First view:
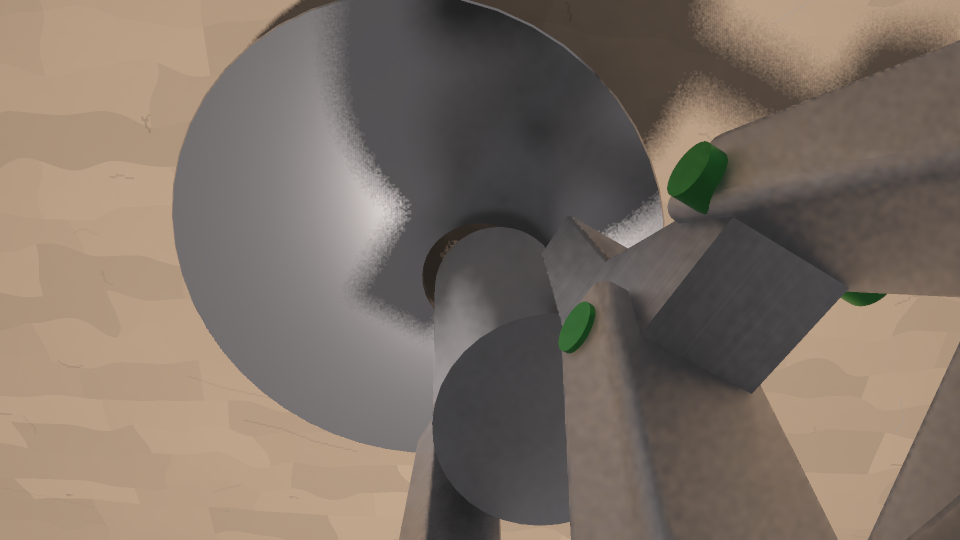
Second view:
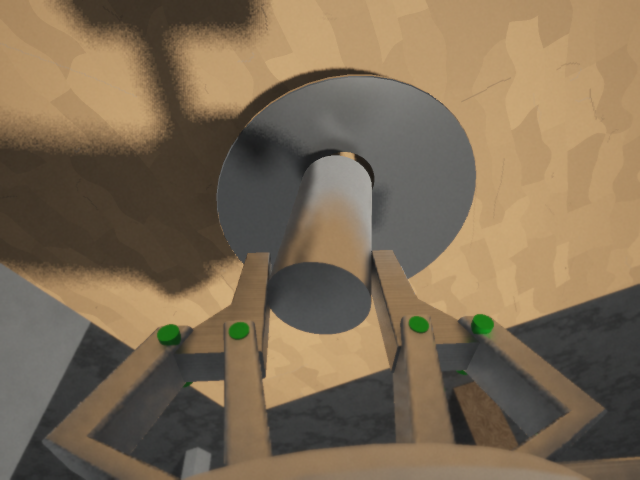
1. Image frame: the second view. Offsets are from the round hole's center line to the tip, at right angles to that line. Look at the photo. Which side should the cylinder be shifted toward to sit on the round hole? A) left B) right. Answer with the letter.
B

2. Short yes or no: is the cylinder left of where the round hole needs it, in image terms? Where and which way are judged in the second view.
Yes

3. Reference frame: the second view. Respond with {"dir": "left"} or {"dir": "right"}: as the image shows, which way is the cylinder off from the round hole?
{"dir": "left"}

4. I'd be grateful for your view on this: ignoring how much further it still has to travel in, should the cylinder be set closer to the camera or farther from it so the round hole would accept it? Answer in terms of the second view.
farther

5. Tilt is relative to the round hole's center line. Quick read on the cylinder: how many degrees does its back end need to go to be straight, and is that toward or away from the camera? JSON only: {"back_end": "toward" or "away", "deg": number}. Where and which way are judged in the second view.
{"back_end": "away", "deg": 4}

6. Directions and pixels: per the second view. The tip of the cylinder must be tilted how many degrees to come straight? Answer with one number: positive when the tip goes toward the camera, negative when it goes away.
+4°

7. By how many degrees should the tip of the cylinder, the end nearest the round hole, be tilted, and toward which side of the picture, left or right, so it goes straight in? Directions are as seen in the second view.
11° to the left

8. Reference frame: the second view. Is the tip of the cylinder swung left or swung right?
It's swung right.
